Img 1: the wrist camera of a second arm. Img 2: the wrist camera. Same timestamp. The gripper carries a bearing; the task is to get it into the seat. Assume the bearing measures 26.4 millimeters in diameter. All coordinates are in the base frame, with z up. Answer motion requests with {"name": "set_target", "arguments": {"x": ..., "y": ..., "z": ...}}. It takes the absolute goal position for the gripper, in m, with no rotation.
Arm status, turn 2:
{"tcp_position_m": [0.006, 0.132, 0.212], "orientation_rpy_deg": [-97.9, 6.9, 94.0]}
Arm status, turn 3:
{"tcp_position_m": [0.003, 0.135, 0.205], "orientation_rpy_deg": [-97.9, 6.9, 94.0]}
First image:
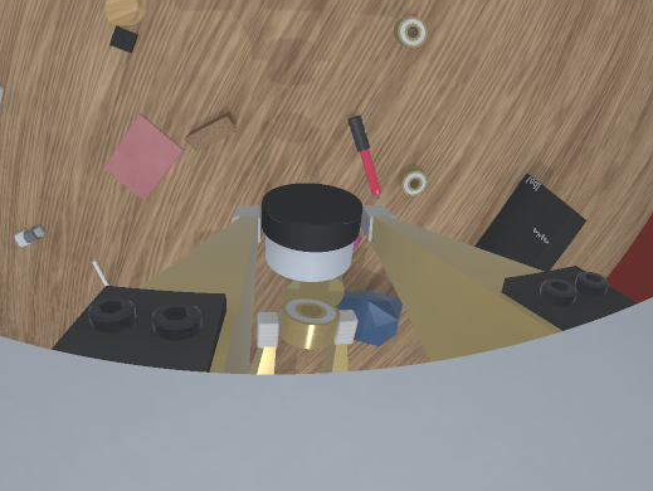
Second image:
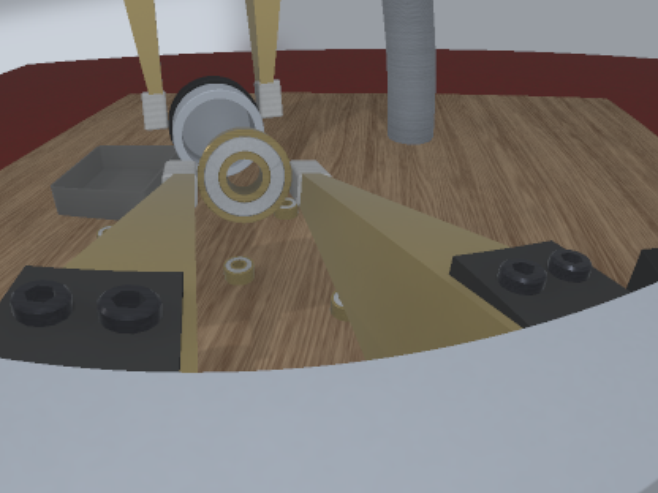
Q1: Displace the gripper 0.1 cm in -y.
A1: {"name": "set_target", "arguments": {"x": 0.003, "y": 0.134, "z": 0.205}}
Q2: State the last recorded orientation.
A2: [-97.9, 6.9, 94.0]
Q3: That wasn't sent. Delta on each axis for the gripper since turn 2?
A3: [-0.003, 0.003, -0.007]
